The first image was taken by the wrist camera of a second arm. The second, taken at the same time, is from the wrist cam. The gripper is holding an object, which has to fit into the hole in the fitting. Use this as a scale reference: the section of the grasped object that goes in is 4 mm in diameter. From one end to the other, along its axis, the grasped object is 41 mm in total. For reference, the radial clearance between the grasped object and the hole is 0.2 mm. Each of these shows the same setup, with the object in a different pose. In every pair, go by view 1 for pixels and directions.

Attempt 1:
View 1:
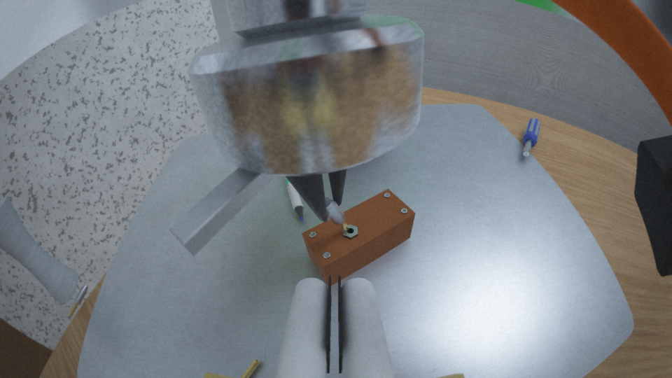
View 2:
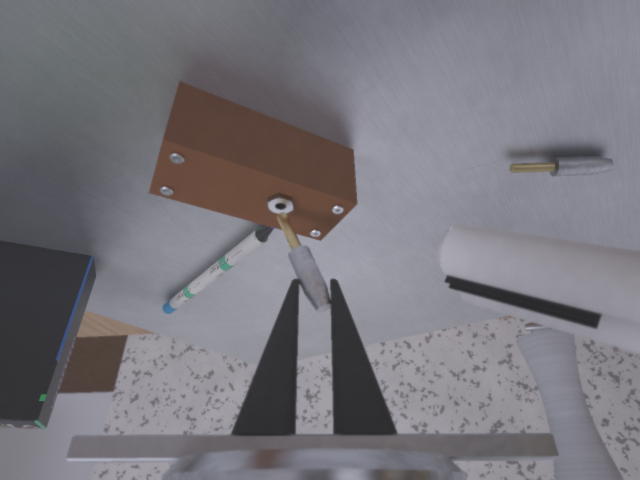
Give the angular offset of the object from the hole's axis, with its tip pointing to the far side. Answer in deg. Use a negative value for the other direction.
19
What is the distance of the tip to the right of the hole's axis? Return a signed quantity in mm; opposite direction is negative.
-2.5
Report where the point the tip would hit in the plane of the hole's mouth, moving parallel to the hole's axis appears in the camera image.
(346, 229)
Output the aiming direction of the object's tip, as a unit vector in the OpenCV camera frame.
[0.29, 0.42, 0.86]
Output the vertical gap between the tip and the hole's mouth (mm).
1.7 mm

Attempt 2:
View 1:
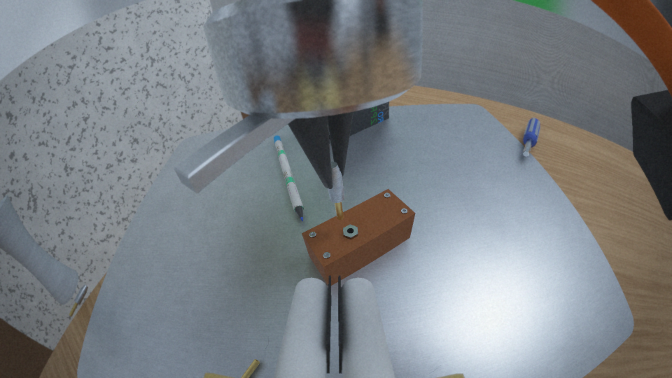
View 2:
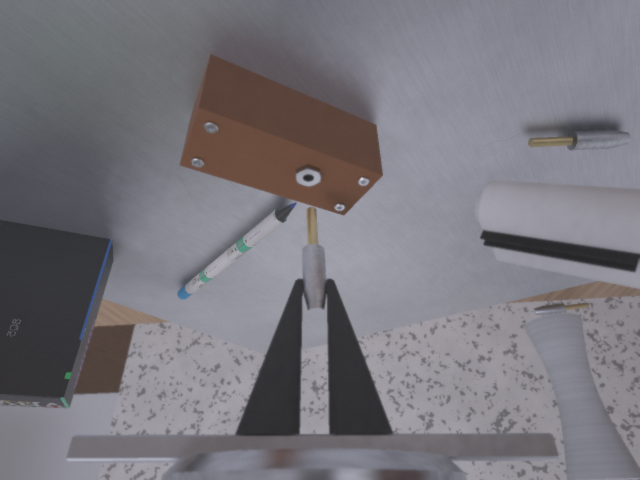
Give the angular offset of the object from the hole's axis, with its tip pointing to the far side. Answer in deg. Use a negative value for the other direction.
2
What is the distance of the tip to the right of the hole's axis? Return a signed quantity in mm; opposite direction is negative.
-5.3
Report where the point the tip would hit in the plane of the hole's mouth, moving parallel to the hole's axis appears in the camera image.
(341, 228)
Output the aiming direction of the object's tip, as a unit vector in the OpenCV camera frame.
[0.13, 0.70, 0.70]
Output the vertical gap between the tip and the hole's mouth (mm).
10.4 mm

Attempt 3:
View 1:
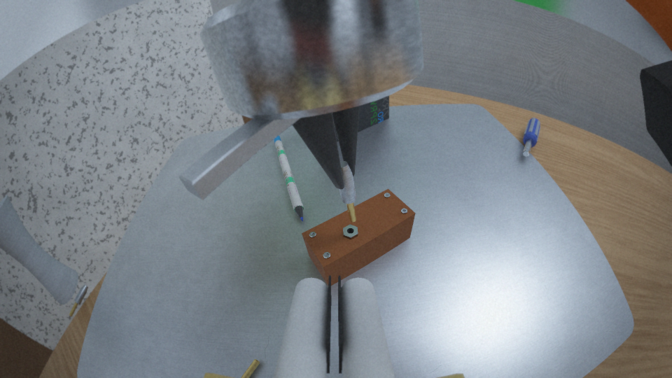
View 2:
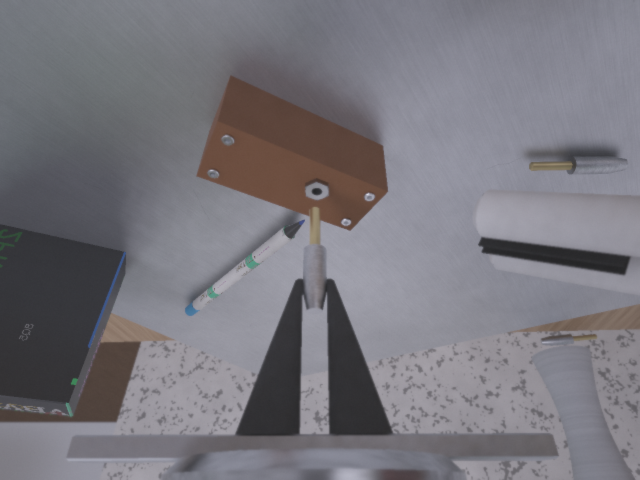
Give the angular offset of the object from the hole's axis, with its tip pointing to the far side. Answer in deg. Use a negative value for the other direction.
-1
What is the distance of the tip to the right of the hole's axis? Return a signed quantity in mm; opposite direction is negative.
2.2
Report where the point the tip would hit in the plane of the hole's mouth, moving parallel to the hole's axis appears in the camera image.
(354, 231)
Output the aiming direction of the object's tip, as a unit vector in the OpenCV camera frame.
[0.19, 0.72, 0.66]
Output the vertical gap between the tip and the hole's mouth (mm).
11.3 mm

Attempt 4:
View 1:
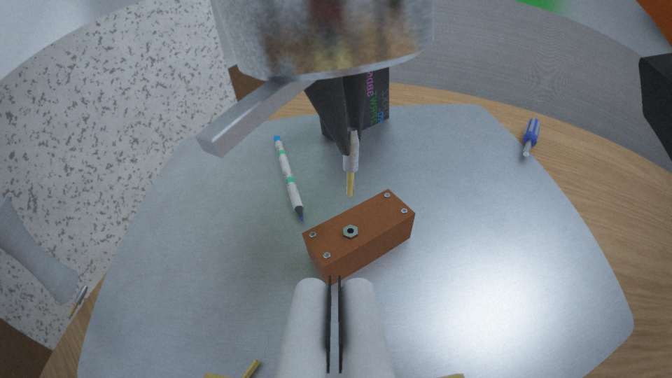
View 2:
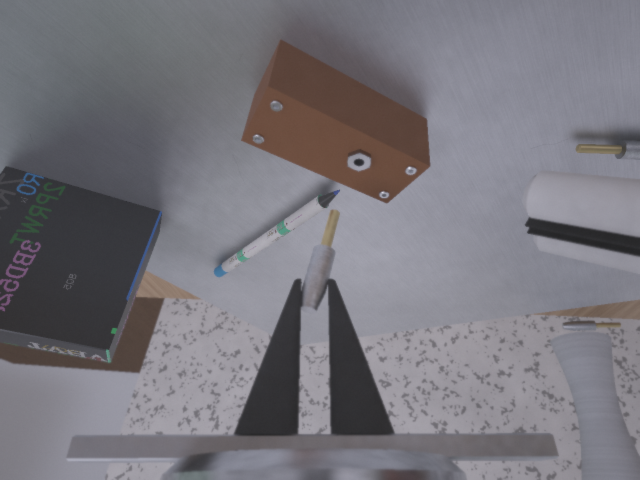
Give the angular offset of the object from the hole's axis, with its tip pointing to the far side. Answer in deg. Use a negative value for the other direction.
-6
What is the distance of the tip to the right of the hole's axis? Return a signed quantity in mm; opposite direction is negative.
1.4
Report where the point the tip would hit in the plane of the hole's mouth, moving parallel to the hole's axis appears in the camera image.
(351, 220)
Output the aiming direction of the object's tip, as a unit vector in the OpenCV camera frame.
[0.03, 0.79, 0.61]
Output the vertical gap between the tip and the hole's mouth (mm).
22.9 mm
